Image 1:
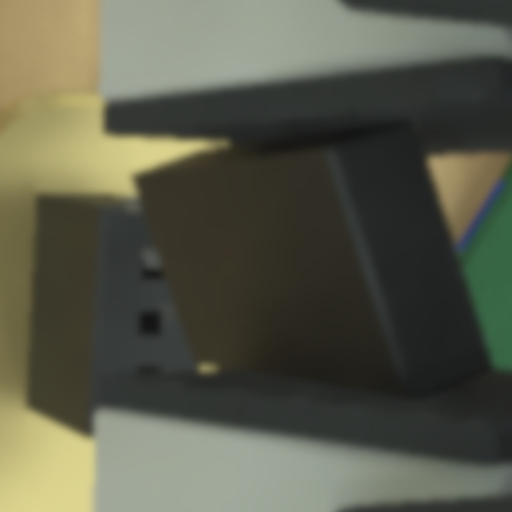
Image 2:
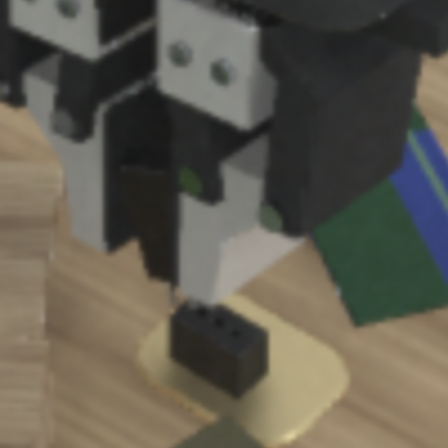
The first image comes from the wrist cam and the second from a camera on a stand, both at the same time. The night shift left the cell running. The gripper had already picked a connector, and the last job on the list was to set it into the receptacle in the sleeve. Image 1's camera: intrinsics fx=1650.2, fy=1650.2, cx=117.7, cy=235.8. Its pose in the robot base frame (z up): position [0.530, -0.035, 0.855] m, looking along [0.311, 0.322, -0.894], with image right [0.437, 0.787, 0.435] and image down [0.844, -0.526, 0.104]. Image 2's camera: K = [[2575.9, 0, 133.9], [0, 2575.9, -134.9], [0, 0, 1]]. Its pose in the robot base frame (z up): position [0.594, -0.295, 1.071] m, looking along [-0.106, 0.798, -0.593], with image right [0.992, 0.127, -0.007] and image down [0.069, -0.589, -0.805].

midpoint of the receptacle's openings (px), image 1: (152, 323)
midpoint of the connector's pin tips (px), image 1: (151, 256)
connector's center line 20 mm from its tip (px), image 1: (282, 258)
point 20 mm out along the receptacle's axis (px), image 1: (325, 381)
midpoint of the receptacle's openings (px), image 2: (218, 321)
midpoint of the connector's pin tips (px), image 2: (193, 306)
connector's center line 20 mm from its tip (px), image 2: (172, 222)
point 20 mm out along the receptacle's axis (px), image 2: (220, 232)
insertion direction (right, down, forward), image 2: [0.01, 0.81, 0.59]
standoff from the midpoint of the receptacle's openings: 1.3 mm
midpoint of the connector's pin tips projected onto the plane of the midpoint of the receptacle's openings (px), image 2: (193, 312)
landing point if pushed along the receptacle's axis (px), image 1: (142, 253)
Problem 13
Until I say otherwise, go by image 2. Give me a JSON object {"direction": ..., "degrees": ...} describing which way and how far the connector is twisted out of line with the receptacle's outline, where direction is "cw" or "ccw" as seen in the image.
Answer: {"direction": "ccw", "degrees": 21}
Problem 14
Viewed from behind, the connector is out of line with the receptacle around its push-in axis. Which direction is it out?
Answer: Counterclockwise
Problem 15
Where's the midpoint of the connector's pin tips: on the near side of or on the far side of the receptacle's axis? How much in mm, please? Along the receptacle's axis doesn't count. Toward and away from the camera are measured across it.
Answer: 1.9 mm to the far side
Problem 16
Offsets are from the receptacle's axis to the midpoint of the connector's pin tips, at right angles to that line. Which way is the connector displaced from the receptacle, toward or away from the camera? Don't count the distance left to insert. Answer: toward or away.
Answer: away
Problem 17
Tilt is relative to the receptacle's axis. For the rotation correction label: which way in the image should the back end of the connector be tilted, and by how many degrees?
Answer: Right, 10°
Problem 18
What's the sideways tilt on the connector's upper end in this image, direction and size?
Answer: Left, 10°
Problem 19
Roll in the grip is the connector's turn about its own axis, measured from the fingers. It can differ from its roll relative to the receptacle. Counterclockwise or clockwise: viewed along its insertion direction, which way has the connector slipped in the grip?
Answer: It has slipped counterclockwise in the grip.
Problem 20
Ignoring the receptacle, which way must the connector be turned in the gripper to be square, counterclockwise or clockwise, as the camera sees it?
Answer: It must be turned clockwise in the gripper.
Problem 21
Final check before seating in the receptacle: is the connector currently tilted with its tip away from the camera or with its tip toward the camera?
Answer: It is tilted with its tip 2° away from the camera.
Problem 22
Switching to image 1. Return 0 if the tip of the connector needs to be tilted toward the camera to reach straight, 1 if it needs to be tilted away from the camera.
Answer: 0
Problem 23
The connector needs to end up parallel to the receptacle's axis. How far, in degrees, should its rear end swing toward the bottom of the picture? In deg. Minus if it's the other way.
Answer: 4
